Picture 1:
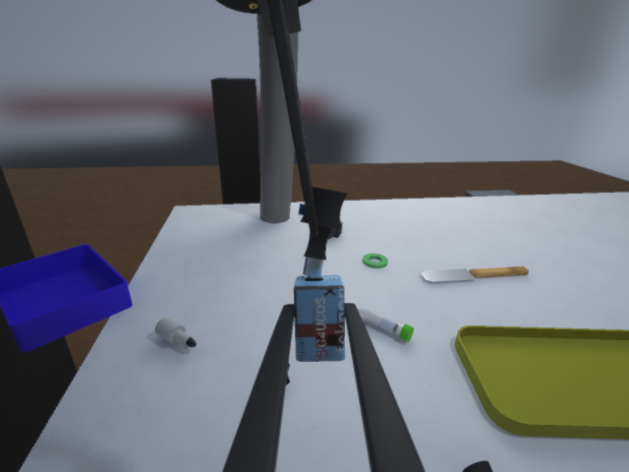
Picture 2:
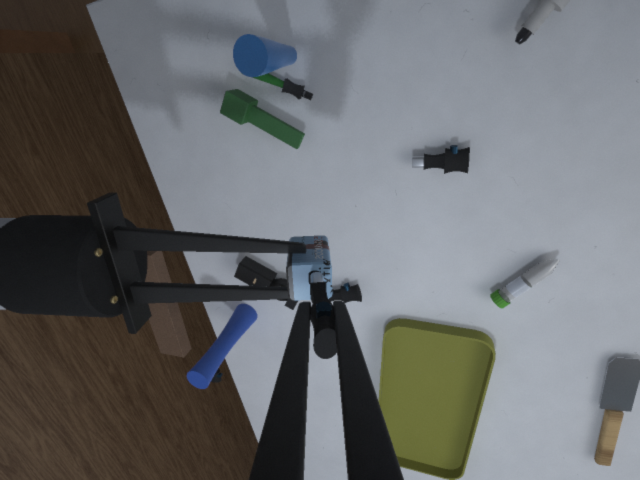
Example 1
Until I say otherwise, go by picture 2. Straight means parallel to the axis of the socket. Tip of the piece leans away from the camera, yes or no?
No
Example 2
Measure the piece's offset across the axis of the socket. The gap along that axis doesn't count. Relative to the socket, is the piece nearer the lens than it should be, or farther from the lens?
Nearer
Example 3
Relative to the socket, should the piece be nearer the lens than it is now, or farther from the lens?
Farther
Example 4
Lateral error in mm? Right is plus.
1.0 mm
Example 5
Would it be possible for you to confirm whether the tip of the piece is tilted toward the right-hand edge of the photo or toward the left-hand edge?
It is tilted toward the left-hand edge.
